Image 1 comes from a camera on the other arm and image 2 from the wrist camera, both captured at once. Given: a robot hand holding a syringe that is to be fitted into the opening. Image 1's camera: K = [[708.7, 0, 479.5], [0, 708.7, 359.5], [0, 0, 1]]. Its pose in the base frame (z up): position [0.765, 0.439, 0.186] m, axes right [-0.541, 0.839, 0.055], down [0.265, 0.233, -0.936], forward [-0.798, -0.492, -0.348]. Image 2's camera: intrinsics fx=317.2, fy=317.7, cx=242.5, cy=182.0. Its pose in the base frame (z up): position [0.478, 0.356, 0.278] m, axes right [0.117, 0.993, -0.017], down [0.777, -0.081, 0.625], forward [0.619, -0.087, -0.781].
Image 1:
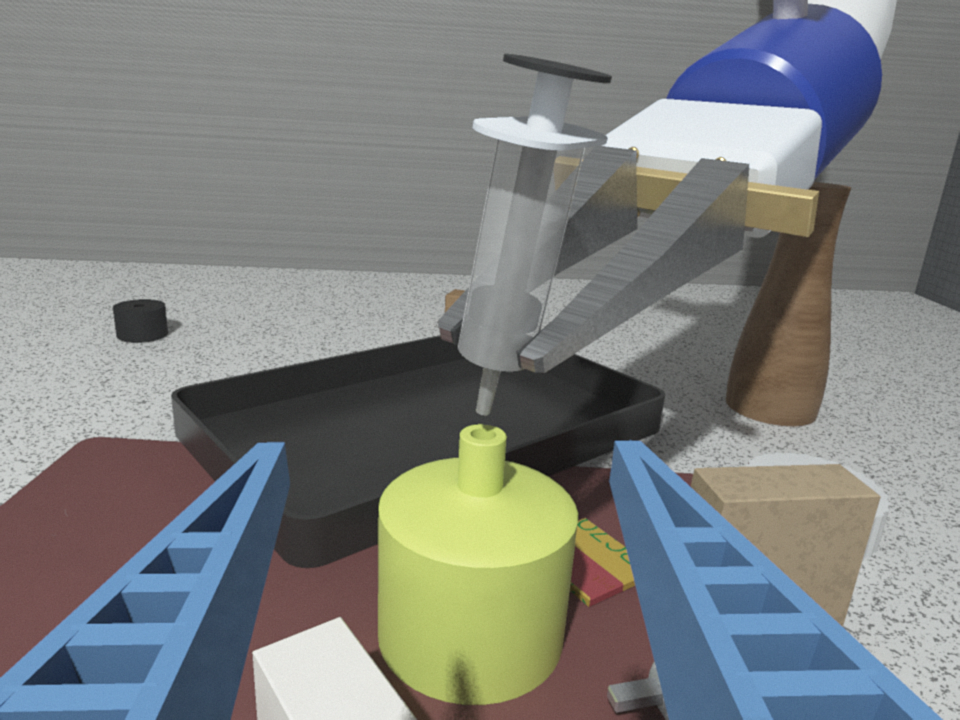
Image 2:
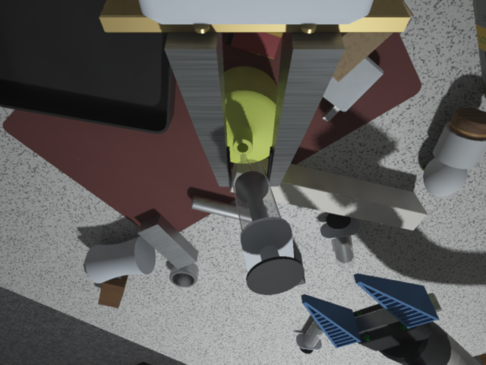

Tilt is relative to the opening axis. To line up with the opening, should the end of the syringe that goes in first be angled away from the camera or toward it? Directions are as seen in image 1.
toward
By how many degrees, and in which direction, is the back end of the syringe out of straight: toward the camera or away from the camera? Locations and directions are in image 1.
6°, toward the camera
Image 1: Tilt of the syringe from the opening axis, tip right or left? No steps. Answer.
Left
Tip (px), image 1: x=482, y=411
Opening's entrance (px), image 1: x=483, y=434
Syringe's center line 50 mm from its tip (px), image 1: x=517, y=254
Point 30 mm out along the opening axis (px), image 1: x=489, y=341
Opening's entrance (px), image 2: x=242, y=147
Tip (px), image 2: x=243, y=156
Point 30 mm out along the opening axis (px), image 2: x=241, y=173
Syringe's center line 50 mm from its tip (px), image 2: x=256, y=205
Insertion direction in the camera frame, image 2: [0.02, -0.62, 0.78]
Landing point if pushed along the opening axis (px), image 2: x=243, y=149
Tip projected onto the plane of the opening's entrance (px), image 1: x=481, y=436
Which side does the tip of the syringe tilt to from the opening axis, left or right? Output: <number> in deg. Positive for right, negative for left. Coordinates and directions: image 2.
-10
